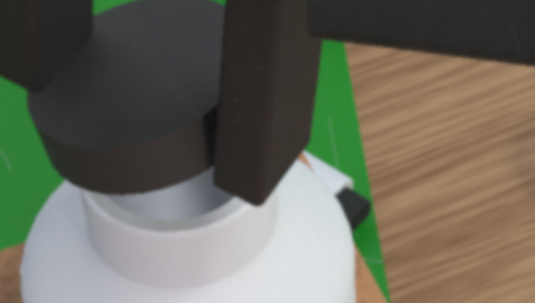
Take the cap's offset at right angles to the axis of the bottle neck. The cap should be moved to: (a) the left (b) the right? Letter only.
b

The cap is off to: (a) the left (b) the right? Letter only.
a

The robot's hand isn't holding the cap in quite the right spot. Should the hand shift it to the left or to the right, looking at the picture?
It should shift it to the right.

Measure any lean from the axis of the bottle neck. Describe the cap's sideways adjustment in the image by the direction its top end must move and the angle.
Right, 11°

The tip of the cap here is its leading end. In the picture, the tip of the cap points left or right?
right

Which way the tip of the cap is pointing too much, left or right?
It points too much to the right.

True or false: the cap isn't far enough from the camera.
True

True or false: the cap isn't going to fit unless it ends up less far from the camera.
False

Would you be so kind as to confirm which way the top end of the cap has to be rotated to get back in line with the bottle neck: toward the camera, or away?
Toward

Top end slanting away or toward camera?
away

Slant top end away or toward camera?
toward
